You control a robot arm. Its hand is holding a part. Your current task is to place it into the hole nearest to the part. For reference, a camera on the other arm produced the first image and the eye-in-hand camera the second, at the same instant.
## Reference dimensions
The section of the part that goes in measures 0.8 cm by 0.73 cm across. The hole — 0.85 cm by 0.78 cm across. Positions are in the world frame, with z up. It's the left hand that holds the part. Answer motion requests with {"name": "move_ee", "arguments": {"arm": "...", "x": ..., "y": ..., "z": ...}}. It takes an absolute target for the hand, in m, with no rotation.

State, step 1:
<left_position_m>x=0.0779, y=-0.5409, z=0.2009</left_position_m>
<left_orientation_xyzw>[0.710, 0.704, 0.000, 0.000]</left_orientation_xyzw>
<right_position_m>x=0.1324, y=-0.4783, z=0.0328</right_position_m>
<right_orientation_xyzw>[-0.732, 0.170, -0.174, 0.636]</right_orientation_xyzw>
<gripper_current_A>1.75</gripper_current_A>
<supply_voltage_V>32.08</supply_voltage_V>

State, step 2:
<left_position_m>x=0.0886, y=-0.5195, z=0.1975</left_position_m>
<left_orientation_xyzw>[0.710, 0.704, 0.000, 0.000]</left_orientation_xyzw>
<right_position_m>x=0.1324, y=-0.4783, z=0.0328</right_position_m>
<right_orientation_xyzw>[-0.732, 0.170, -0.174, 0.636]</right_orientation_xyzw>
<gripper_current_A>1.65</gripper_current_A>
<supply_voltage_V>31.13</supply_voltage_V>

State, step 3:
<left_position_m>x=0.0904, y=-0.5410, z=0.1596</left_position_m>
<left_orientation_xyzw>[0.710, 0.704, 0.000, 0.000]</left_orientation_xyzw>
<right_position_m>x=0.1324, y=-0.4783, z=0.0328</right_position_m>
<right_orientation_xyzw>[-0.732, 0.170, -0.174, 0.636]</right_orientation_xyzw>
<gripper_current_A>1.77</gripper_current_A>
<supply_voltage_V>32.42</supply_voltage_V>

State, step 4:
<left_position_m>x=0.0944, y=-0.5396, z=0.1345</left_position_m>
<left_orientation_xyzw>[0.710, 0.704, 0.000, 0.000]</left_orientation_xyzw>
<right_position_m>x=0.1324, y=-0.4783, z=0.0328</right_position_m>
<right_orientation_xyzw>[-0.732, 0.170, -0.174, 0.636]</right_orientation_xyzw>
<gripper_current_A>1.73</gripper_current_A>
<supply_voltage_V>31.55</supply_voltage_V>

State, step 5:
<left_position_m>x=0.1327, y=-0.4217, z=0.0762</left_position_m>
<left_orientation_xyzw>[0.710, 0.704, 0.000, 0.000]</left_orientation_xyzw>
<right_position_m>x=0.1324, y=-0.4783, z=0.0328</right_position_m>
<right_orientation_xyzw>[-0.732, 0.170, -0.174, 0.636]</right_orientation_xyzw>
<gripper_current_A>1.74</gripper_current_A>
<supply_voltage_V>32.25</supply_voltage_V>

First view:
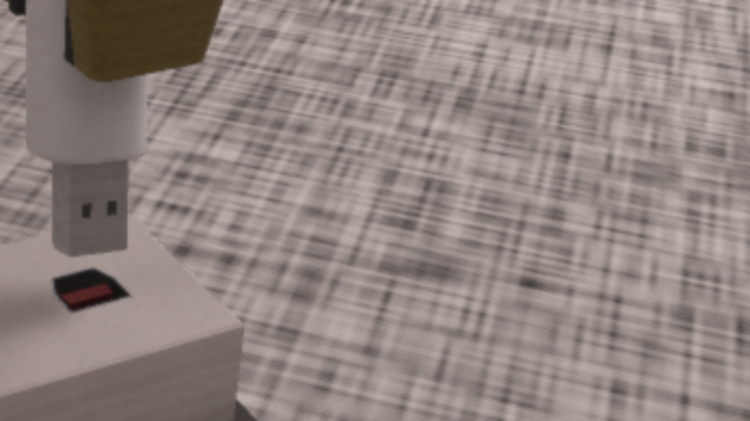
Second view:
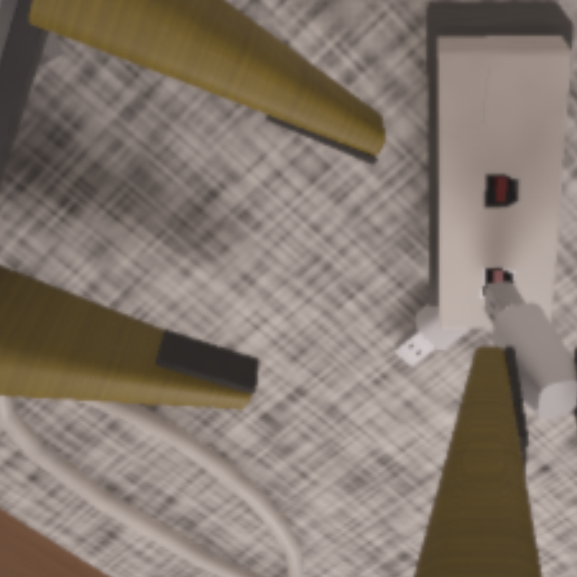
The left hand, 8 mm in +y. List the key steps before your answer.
Now at x=0.1327, y=-0.4217, z=0.0762
Move by x=0.0000, y=0.0080, z=0.0000
x: 0.1327 + 0.0000 = 0.1327
y: -0.4217 + 0.0080 = -0.4137
z: 0.0762 + 0.0000 = 0.0762
So: {"name": "move_ee", "arguments": {"arm": "left", "x": 0.1327, "y": -0.4137, "z": 0.0762}}

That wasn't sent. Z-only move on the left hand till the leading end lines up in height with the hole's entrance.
{"name": "move_ee", "arguments": {"arm": "left", "x": 0.1327, "y": -0.4217, "z": 0.0694}}
